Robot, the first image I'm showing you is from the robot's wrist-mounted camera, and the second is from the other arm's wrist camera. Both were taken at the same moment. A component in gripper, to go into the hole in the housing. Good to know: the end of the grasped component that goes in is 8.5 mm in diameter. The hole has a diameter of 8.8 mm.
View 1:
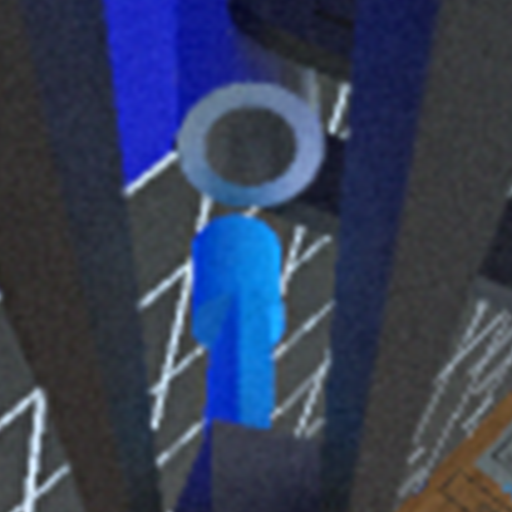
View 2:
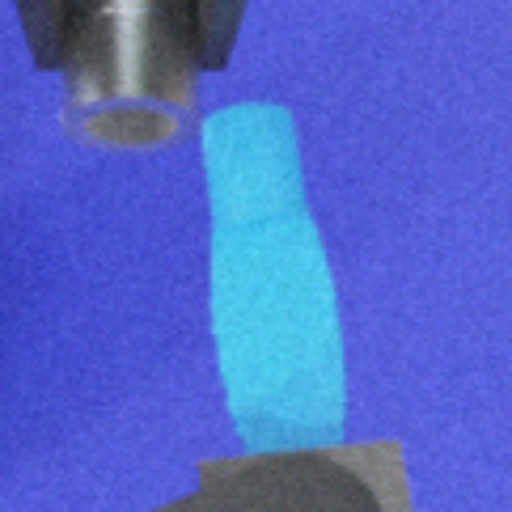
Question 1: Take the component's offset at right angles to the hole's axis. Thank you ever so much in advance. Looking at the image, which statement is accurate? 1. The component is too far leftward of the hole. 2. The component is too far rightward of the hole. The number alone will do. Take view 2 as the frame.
2
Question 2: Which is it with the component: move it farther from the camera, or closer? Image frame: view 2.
Move it farther from the camera, 1.9 mm.
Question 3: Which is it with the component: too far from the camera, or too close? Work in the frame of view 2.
Too close to the camera, 1.9 mm.
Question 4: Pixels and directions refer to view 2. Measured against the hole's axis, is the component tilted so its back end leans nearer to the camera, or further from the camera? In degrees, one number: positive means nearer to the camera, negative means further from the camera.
0
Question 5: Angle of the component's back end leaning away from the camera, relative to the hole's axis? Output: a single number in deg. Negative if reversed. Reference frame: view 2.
0
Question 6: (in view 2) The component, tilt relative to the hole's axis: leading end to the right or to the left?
left
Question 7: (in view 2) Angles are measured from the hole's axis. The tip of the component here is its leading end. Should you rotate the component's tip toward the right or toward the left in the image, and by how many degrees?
Toward the right, 5°
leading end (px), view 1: (235, 246)
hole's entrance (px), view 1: (250, 147)
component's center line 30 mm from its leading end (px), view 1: (239, 481)
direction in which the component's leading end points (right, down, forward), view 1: [-0.03, -0.80, 0.60]
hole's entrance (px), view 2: (131, 126)
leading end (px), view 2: (246, 121)
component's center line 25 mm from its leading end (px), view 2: (285, 389)
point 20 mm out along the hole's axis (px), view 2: (131, 334)
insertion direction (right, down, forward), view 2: [0.00, -0.88, 0.48]
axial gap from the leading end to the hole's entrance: 0.5 mm
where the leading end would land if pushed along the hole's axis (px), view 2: (246, 116)
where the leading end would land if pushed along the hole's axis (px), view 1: (235, 243)
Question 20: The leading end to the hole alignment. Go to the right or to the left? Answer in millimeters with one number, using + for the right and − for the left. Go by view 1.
2.0
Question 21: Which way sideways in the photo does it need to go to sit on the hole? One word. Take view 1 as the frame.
right
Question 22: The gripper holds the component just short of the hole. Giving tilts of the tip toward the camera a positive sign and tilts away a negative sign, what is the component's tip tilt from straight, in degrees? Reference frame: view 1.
+5°
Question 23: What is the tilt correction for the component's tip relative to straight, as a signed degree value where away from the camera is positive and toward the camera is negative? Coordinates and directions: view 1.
+5°
